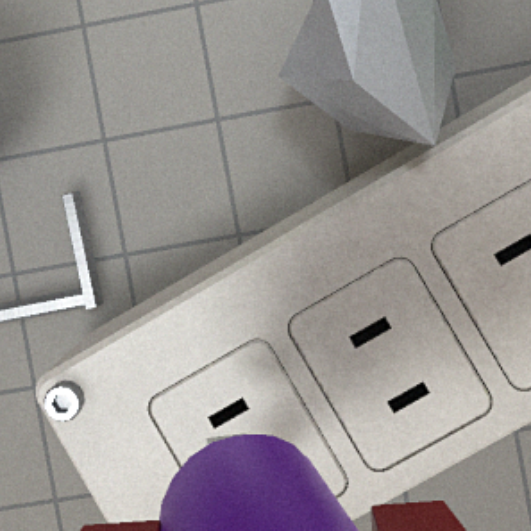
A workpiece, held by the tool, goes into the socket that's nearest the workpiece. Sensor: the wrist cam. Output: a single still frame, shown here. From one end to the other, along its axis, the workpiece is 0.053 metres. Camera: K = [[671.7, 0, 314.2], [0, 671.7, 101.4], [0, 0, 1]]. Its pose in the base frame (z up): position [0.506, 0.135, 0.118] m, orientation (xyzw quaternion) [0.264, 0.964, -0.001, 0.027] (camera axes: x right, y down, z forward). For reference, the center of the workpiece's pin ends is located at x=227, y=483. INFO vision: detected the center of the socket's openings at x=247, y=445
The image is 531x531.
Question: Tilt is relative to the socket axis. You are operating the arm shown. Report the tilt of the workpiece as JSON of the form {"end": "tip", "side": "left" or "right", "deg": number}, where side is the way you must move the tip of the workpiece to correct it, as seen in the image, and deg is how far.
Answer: {"end": "tip", "side": "right", "deg": 13}
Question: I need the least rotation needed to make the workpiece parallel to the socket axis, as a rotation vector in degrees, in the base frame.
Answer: [-1, 20, 0]
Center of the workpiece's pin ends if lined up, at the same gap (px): x=235, y=485
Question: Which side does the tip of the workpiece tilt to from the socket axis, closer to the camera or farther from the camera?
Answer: Farther
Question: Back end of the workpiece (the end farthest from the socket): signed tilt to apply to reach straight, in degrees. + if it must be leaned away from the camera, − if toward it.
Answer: 16°
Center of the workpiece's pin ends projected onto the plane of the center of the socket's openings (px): x=240, y=444
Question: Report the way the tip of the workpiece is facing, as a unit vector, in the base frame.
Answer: [0.34, 0.01, -0.94]
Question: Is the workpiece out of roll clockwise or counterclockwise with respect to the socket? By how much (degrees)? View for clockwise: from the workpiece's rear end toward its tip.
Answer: 29° clockwise
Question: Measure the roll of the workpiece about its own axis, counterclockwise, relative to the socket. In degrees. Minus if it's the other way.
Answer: -29
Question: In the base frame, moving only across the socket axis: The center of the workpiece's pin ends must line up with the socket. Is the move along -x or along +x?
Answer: -x
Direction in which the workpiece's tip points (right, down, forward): [-0.24, 0.17, 0.96]
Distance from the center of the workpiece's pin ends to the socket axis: 1.3 mm
